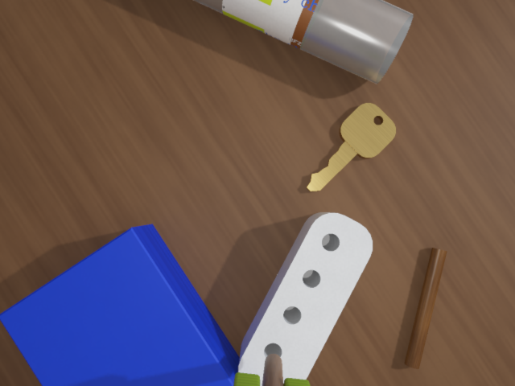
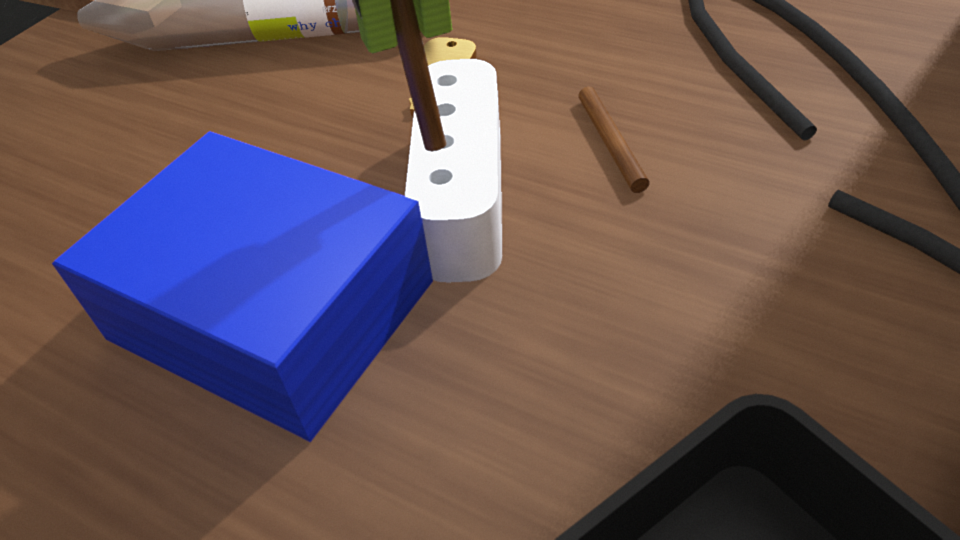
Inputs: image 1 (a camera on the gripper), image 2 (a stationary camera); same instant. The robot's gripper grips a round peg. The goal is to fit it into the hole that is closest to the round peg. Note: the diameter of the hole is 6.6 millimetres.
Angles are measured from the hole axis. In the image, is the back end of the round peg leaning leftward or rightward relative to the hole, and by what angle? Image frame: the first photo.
Leftward, 2°
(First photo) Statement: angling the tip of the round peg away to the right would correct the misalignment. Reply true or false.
false
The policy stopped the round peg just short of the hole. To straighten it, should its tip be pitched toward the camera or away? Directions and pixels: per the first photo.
Its tip should be pitched toward the camera.
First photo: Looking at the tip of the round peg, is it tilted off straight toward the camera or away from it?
Away
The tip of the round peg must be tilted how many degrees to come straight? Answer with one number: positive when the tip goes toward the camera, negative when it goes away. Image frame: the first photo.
+8°
